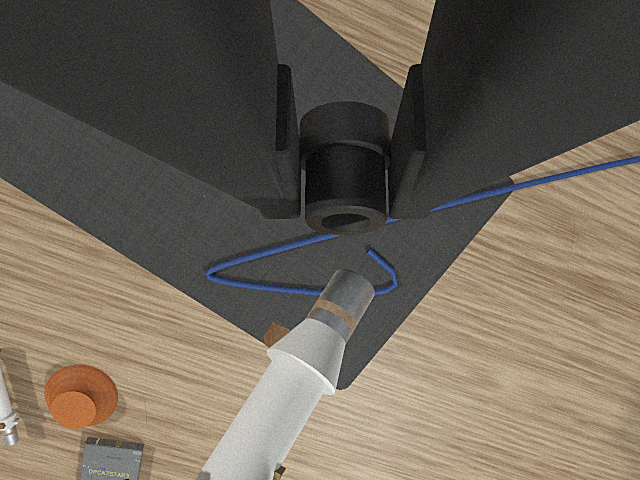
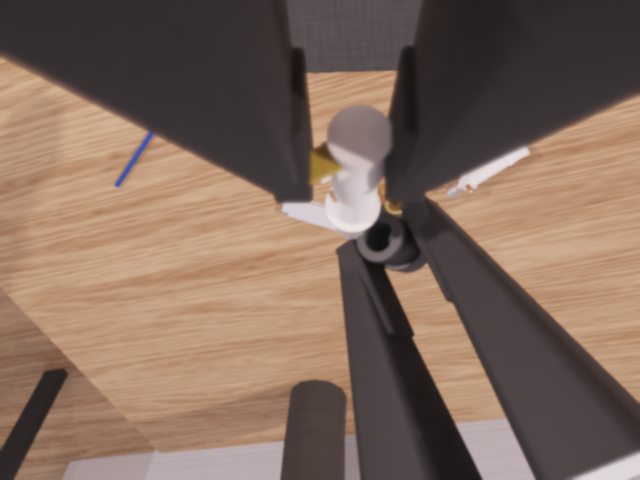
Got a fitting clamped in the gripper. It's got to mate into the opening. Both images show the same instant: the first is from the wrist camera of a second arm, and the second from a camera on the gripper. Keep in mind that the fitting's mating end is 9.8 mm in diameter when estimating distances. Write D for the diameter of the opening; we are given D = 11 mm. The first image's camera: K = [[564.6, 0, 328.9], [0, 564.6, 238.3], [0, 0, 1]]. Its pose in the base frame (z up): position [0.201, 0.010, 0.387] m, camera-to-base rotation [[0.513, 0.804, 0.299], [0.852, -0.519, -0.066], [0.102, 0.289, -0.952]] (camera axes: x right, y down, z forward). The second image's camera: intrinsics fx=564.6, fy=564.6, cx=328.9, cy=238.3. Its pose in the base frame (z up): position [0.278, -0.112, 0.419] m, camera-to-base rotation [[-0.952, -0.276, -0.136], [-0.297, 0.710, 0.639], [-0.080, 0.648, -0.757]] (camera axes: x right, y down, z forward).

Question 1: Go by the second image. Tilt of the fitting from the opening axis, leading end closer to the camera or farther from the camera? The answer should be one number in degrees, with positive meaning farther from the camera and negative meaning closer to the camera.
29

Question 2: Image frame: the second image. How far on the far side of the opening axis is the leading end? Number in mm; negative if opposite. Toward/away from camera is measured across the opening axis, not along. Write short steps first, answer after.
The second image: leading end at (350, 224), opening at (378, 236)
The first image: leading end at (355, 282), opening at (345, 222)
Let g be the gap along the axis, d the offset away from the second image's camera, and s the offset downward in the second image
s ≈ -0.9 mm
In the second image it looks 9.8 mm out along the axis: 0.49 g + 0.87 d = 9.8
In the first image it looks 13.0 mm out along the axis: 0.94 g + 0.26 d - 0.22 s = 13.0
Solving: g = 12.4 mm, d = 4.3 mm
So: 4.3

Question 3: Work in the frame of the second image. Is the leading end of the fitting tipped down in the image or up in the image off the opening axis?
down
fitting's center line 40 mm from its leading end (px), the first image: (251, 451)
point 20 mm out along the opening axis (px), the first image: (346, 313)
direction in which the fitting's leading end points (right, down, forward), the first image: [0.50, -0.74, 0.45]
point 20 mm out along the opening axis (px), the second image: (348, 227)
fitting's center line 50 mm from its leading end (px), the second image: (355, 173)
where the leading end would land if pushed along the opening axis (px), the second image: (368, 230)
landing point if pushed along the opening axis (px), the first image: (354, 228)
